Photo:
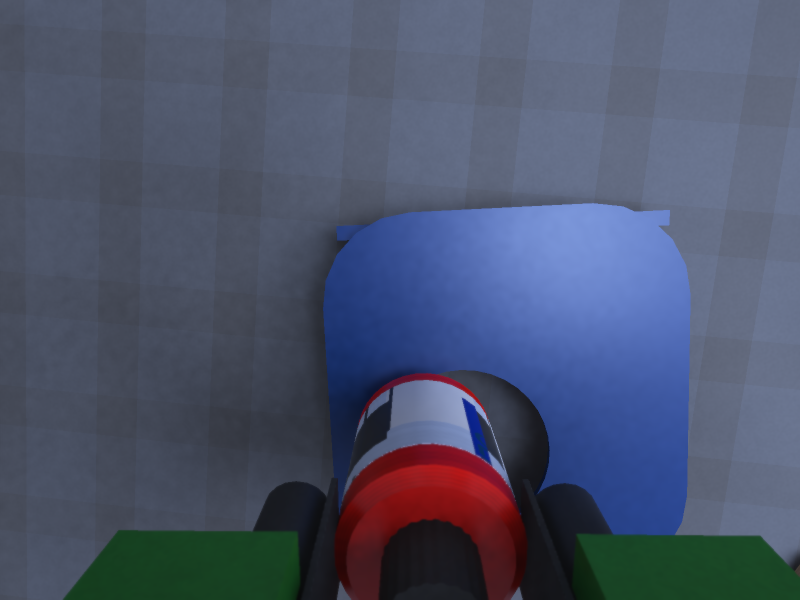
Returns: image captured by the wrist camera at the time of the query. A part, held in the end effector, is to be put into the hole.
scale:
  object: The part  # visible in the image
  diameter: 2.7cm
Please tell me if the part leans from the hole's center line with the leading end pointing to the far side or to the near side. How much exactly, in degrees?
near side, 5 degrees
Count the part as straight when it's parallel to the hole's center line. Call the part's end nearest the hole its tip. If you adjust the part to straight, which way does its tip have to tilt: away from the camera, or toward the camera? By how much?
Away from the camera, 5 degrees
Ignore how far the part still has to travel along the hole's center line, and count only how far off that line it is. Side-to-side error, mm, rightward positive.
-8 mm
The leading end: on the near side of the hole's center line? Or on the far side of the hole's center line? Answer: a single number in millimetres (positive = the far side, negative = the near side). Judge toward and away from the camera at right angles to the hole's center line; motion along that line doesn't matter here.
-6
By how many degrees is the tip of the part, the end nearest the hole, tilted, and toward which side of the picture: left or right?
2° to the left
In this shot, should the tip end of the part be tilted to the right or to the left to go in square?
It should be tilted to the right.
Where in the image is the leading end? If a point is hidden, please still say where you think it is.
(423, 431)
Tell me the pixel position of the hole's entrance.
(464, 452)
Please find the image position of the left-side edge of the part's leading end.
(368, 434)
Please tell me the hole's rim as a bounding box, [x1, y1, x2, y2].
[380, 370, 548, 530]
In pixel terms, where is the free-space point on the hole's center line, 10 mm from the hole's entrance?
(466, 473)
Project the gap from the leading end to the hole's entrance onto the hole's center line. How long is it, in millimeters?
2 mm
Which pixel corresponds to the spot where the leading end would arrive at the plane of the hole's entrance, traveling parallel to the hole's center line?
(423, 428)
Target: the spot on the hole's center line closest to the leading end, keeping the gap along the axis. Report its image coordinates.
(464, 456)
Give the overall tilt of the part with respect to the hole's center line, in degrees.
5 degrees
